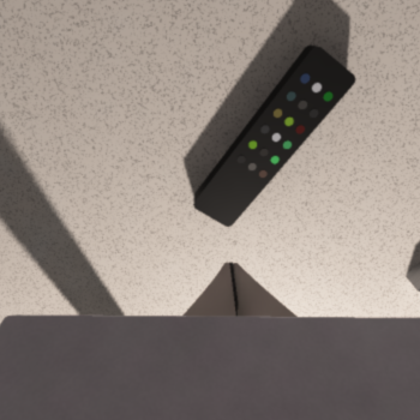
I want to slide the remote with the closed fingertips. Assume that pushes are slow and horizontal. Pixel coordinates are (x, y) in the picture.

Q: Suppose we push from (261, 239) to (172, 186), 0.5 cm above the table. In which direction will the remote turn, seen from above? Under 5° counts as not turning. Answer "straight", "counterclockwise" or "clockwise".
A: clockwise
